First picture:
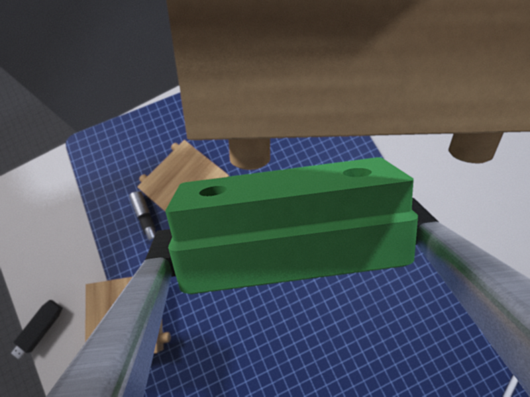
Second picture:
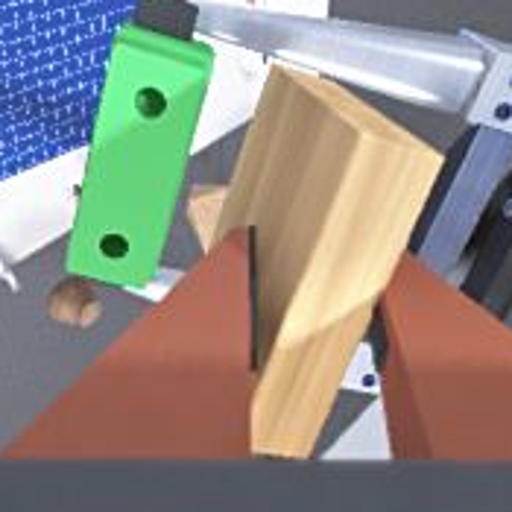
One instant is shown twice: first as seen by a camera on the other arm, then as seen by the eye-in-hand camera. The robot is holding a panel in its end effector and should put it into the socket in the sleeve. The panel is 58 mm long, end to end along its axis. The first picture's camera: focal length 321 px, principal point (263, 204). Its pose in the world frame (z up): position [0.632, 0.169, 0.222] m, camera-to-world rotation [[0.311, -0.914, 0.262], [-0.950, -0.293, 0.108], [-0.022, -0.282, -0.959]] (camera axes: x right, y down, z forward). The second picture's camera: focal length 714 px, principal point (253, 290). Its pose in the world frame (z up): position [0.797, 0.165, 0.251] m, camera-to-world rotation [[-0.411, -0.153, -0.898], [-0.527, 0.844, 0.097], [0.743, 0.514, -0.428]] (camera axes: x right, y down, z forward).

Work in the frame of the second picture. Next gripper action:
Swing the panel's tail end 11° left and 4° away from the camera, pivoting on its leading end. Shift the panel 27 mm left and 8 mm away from the camera. Then push it straight in.

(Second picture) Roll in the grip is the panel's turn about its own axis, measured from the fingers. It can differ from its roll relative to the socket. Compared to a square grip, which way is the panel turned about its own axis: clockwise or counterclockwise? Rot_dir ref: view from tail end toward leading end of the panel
clockwise

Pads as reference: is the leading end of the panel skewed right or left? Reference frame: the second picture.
left
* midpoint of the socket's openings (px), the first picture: (285, 181)
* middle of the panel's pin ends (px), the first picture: (360, 159)
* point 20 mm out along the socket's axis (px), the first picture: (277, 102)
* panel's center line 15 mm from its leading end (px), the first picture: (376, 65)
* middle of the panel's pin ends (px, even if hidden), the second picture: (250, 186)
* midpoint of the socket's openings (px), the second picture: (131, 178)
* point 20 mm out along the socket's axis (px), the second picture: (118, 212)
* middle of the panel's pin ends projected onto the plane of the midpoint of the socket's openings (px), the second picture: (249, 168)
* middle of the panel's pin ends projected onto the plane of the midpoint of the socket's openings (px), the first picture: (360, 219)
